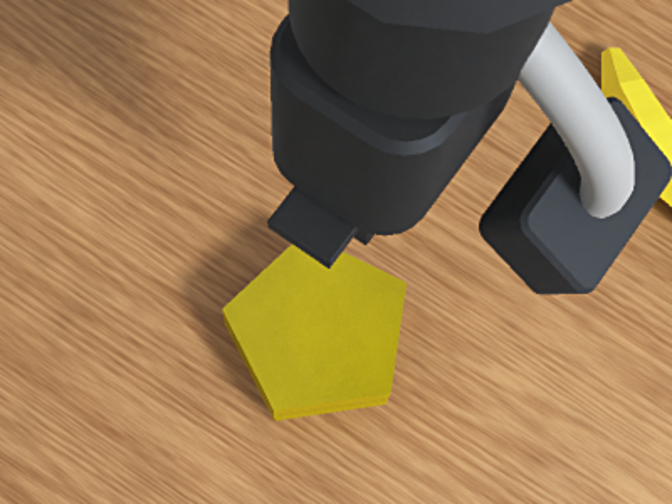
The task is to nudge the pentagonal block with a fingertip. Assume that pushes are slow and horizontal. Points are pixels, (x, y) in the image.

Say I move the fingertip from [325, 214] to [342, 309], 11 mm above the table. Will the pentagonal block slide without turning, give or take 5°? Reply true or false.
false
